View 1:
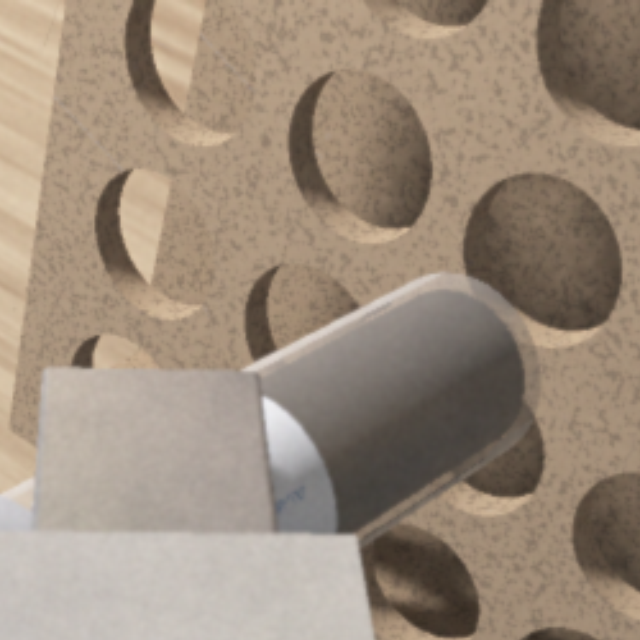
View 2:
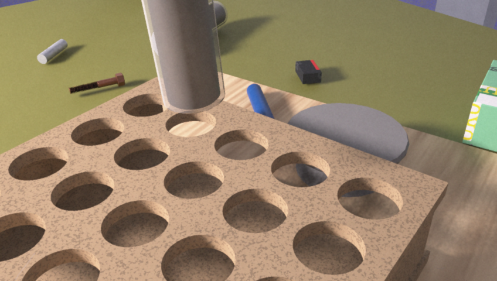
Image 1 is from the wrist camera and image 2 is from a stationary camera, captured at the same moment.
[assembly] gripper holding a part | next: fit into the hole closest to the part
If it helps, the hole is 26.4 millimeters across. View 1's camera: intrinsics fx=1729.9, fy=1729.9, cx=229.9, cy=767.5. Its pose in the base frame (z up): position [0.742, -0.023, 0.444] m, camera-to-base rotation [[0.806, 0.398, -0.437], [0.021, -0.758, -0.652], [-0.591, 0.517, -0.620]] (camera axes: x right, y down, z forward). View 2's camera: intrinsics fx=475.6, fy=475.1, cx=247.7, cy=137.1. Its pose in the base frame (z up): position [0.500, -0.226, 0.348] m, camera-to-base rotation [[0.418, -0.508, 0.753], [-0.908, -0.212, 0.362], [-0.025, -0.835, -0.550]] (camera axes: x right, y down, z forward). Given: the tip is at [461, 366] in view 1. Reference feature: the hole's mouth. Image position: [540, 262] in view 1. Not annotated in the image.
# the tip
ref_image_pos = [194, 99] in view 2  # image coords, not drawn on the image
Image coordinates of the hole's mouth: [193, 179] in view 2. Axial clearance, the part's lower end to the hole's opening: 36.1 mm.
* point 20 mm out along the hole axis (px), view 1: [472, 310]
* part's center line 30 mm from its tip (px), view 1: [329, 443]
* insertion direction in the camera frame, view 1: [0.59, -0.52, 0.62]
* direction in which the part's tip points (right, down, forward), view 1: [0.62, -0.46, 0.63]
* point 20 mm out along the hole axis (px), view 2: [189, 141]
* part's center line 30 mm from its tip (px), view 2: [182, 29]
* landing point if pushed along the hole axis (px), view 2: [201, 169]
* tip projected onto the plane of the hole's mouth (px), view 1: [586, 274]

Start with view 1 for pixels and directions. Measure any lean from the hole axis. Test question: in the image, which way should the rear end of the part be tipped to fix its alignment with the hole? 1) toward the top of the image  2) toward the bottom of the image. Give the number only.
2

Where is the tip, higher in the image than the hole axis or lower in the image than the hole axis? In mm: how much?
lower, 5 mm

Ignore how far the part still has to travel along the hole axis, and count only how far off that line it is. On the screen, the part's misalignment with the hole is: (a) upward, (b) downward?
(b) downward

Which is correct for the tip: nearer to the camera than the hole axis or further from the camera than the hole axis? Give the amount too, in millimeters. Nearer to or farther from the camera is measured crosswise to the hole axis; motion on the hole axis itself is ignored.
nearer, 5 mm

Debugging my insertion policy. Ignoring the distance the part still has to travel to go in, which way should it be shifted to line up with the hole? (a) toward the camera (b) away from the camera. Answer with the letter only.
b

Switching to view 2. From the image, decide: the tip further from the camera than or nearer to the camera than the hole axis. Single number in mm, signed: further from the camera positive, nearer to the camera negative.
7

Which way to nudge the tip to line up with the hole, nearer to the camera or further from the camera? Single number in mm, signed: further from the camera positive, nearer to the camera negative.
-7
